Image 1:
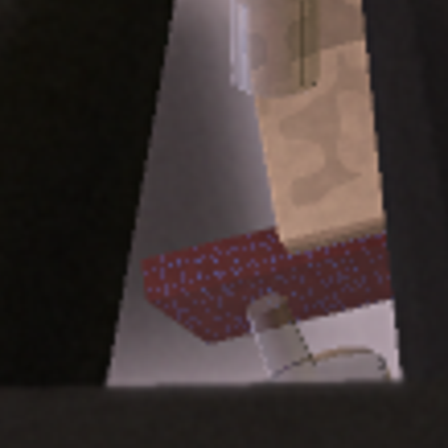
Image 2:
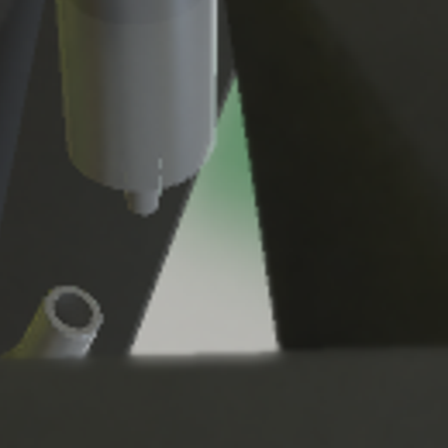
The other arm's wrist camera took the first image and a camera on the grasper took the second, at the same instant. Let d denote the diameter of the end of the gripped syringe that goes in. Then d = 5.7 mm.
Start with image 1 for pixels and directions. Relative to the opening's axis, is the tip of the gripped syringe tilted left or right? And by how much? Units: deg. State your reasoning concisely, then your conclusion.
Tip at (265, 304)
10 mm back along its center line: (297, 380)
If it were straight, that would be at (266, 378)
The difference has a component of 30.8 px right
At about 8.45 px/mm, that's 30.8 / 8.45 = 3.6 mm
Its rear end leans asin(3.6 / 10) = 21° that way, so its tip points left
So: left, 21°
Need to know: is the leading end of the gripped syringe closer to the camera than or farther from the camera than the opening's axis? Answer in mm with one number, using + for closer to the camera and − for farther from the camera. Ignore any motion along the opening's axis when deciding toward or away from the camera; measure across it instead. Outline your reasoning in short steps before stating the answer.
Image 1: tip at (265, 304), opening at (275, 80)
Image 2: tip at (143, 203), opening at (73, 310)
Let g be the gap along the axis, d the offset away from image 1's camera, and s the offset to the right in image 1
s ≈ -1.5 mm
In image 1 it looks 25.7 mm out along the axis: 0.91 g - 0.41 d = 25.7
In image 2 it looks 17.5 mm out along the axis: 0.68 g + 0.73 d + 0.05 s = 17.5
Solving: g = 27.5 mm, d = -1.6 mm
So: 1.6
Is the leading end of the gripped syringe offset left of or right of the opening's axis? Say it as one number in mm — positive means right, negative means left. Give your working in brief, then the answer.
Tip at (265, 304), opening at (275, 80)
Gap along the axis ≈ 27.5 mm
Pushed straight in, it lands at (261, 86)
Its miss has a component of 13.2 px left
Scale that way ≈ 8.86 px/mm
Offset = 13.2 / 8.86 = 1.5 mm
So: -1.5
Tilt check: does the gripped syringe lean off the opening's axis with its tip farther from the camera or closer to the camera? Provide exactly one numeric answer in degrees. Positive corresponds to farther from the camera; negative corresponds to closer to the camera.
10
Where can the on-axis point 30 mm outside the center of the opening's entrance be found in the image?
(277, 314)
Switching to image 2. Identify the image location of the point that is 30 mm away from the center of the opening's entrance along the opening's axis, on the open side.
(144, 180)
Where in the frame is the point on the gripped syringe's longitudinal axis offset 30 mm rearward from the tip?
(137, 36)
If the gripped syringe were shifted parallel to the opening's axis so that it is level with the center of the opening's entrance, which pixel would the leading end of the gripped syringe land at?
(76, 321)
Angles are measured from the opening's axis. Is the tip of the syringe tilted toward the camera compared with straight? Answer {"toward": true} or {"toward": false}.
{"toward": false}
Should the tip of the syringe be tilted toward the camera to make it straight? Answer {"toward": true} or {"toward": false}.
{"toward": true}
